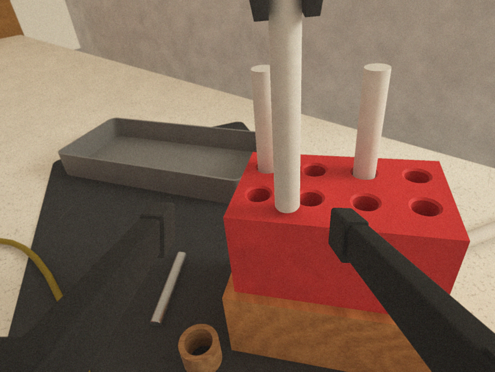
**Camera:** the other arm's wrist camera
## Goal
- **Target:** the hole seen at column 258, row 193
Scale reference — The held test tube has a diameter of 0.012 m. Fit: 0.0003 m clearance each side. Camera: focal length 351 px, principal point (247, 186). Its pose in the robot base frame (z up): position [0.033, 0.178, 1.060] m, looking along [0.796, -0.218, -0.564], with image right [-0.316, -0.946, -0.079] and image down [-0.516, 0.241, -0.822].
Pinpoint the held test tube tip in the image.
(287, 206)
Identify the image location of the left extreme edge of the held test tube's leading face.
(276, 206)
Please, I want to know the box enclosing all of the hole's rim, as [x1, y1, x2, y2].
[246, 186, 270, 200]
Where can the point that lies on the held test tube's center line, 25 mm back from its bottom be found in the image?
(286, 161)
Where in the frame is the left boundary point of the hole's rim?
(246, 194)
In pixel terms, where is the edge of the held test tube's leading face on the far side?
(286, 199)
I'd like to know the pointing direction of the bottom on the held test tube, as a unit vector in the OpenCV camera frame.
[0.07, 0.84, 0.54]
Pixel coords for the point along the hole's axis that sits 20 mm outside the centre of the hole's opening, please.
(255, 160)
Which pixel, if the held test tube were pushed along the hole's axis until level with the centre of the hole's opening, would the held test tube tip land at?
(287, 211)
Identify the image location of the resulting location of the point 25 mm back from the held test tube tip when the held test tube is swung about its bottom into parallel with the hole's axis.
(286, 161)
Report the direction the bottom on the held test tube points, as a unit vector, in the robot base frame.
[-0.02, 0.01, -1.00]
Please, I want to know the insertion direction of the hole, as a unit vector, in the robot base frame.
[0.00, 0.00, -1.00]
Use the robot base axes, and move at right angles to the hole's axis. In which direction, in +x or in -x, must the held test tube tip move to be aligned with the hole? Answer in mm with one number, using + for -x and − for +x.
-20.0
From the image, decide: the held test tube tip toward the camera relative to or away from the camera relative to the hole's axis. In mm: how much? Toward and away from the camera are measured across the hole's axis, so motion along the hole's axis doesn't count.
toward, 16.1 mm
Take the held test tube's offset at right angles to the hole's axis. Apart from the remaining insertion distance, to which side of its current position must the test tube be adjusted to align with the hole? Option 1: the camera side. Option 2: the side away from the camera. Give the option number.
2
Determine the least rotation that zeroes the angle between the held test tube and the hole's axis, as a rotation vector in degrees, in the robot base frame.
[-1, -1, 0]
